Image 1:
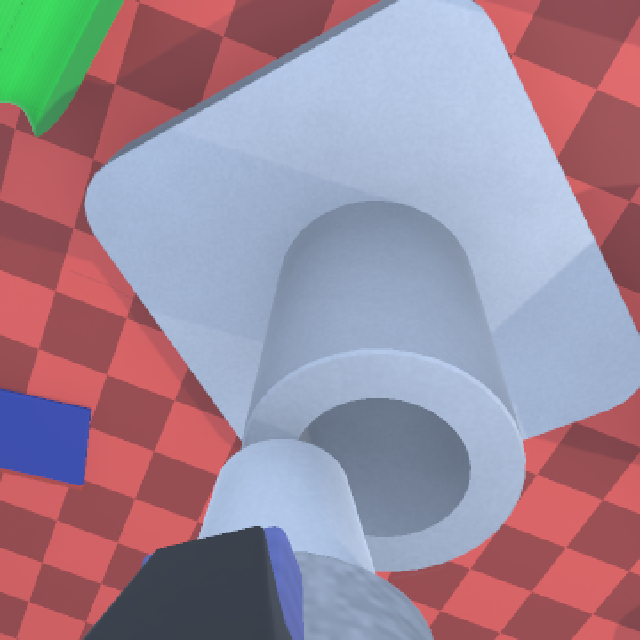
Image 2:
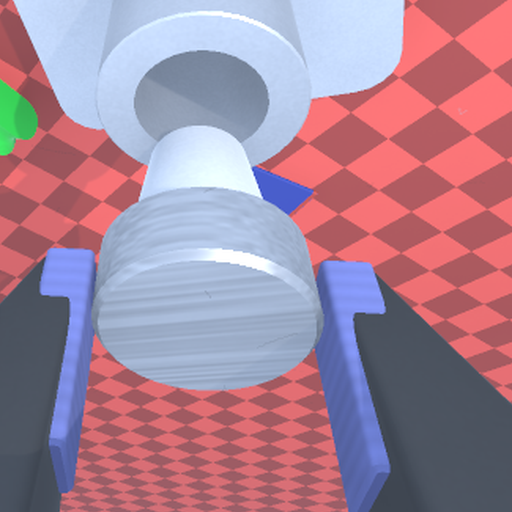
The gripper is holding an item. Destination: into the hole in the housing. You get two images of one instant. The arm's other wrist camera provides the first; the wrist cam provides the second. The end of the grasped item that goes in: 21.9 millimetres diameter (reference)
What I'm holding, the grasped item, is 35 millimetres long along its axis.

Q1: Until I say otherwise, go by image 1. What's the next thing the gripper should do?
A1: Tilt the item's tail end 6 degrees left, pivoting on its tip. Shift the item 12.3 mm right and 4.2 mm towards the camera. Then guide it straight in.
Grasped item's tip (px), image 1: (282, 492)
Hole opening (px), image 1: (380, 470)
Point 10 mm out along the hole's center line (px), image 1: (382, 534)
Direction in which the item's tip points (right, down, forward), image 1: [0.00, -0.37, 0.93]
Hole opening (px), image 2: (200, 105)
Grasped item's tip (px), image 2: (198, 163)
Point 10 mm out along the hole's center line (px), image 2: (201, 146)
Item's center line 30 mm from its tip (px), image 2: (203, 300)
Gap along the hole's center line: 1.0 mm
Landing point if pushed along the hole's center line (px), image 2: (198, 160)
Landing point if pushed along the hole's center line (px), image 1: (283, 487)
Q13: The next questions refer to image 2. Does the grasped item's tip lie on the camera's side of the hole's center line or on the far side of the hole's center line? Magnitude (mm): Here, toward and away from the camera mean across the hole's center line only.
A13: Far side, 13.0 mm
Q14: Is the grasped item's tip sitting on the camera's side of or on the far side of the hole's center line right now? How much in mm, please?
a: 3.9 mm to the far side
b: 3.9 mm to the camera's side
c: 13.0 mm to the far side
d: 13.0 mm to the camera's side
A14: c
